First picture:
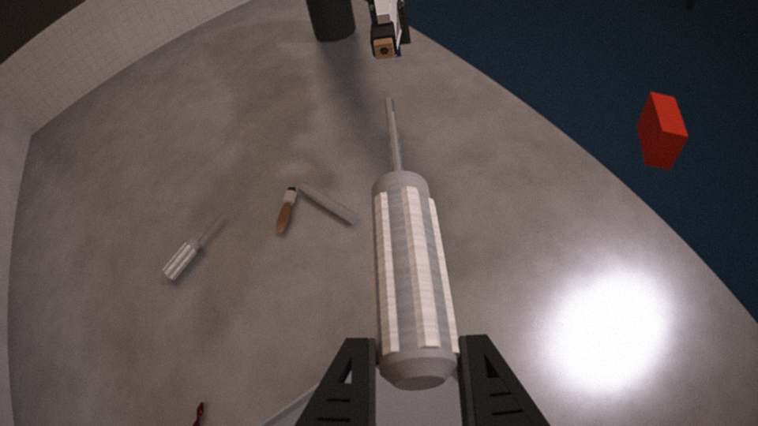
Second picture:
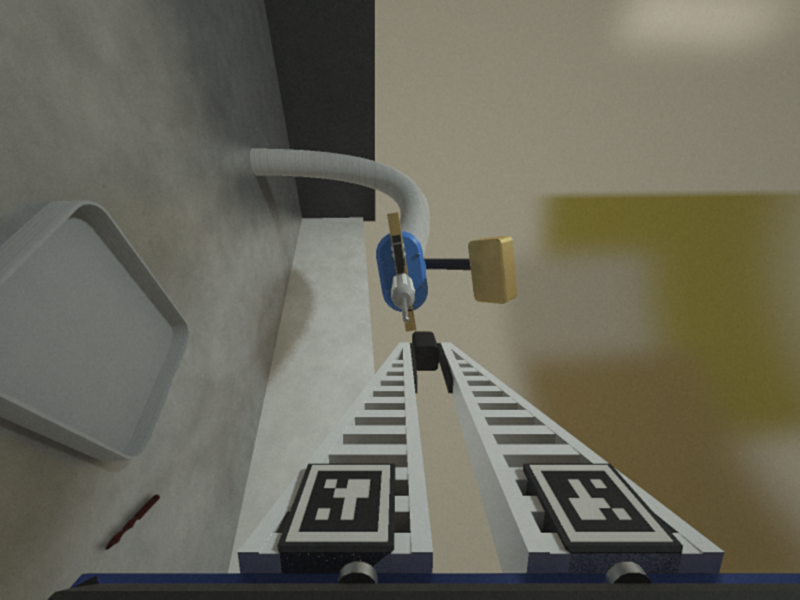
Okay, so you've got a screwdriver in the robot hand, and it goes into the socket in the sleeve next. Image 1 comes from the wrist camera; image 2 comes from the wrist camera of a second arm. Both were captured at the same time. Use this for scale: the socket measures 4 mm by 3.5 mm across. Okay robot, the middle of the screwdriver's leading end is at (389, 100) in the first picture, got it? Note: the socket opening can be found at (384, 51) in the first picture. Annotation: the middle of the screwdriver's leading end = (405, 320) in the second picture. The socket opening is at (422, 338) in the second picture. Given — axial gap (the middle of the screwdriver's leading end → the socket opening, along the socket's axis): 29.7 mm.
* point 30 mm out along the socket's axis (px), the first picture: (385, 84)
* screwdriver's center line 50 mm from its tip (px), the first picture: (400, 194)
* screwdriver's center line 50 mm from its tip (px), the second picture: (403, 297)
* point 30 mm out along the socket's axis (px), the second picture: (418, 320)
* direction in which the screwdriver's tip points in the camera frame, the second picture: [0.01, 0.24, -0.97]
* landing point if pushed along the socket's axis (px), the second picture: (407, 338)
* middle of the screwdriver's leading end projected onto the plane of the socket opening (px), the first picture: (387, 66)
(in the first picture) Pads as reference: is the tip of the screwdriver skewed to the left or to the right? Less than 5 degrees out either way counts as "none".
none
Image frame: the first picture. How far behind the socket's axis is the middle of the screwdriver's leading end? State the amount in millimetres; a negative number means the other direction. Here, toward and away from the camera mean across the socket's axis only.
7.4
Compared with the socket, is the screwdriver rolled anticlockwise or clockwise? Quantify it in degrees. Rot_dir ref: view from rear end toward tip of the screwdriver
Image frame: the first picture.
Can't tell exactly from this view: somewhere between 26 degrees clockwise and 5 degrees anticlockwise. A closer look or another angle would help.
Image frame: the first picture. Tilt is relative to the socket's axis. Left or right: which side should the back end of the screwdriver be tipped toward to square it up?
Left
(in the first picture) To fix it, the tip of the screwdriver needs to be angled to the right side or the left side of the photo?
It needs to be angled to the right side.
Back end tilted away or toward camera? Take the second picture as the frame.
toward
